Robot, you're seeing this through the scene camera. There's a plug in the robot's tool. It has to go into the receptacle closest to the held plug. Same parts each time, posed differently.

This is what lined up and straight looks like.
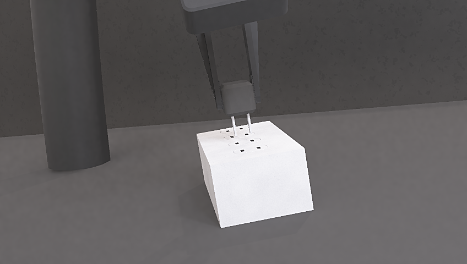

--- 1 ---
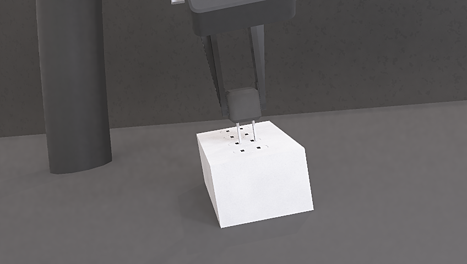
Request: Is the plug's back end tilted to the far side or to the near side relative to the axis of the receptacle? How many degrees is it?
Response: Far side, 2 degrees
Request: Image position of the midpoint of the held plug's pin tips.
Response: (248, 142)

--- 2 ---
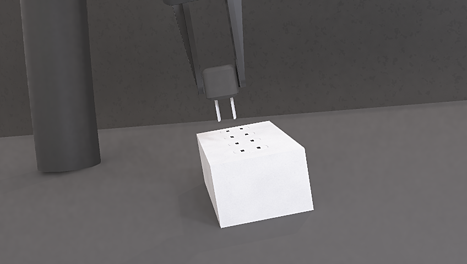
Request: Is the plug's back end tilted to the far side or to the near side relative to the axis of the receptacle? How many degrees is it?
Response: Far side, 2 degrees
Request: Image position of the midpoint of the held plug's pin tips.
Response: (227, 119)

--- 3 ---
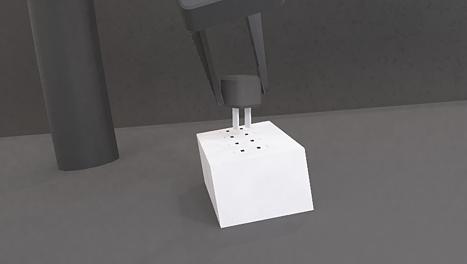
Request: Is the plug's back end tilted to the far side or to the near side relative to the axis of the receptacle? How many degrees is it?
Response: Far side, 1 degree
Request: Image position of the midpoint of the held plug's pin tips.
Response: (242, 128)

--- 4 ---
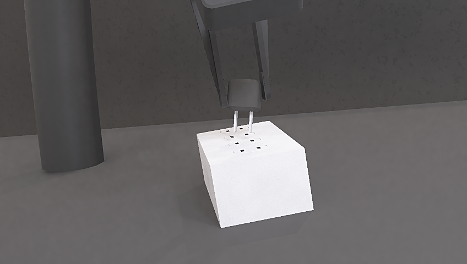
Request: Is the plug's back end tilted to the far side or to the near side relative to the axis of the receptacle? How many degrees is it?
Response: Far side, 10 degrees
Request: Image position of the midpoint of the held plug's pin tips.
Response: (242, 132)

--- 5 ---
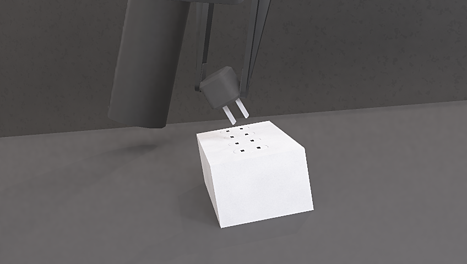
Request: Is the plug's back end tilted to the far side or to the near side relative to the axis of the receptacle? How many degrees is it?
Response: Near side, 2 degrees
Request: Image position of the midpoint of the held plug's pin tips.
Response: (241, 120)
